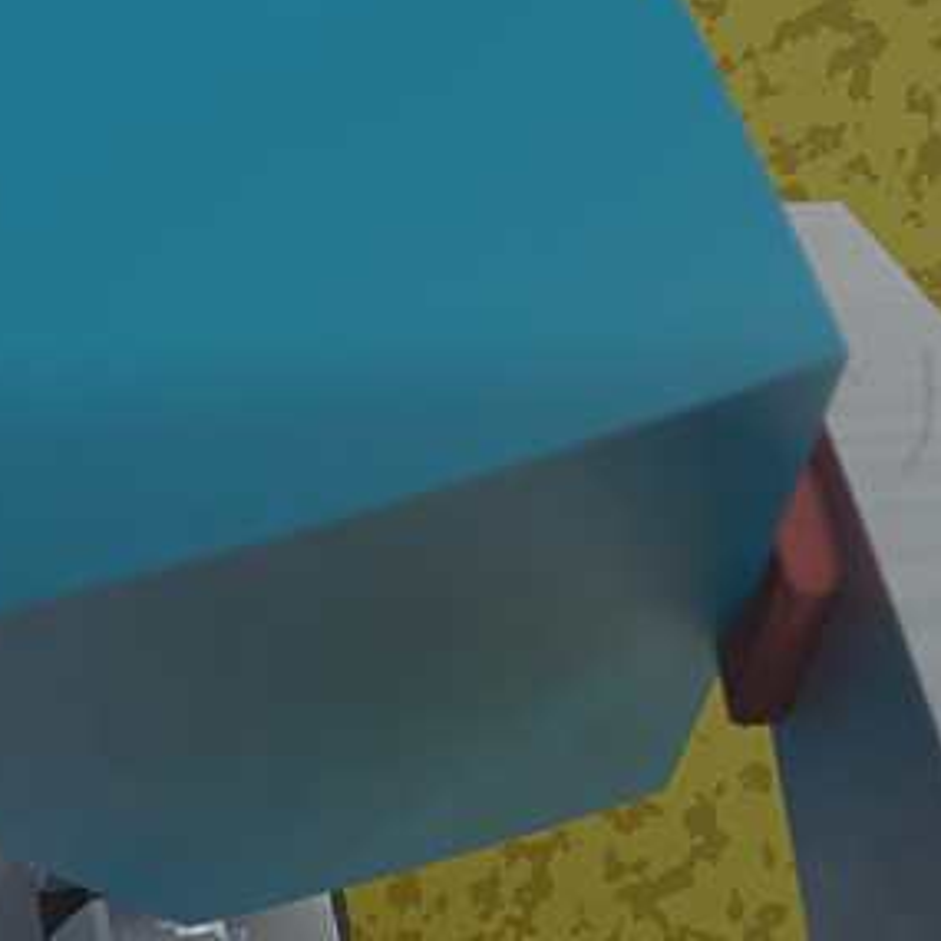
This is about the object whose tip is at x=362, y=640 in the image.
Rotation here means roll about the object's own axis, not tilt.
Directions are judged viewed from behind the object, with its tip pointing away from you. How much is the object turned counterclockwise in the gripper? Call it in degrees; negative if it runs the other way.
14.1

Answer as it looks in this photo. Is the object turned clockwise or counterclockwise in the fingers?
Counterclockwise

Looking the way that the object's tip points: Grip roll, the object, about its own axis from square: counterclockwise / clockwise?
Counterclockwise

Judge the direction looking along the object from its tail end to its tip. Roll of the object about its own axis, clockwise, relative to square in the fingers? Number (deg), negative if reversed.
-14.1
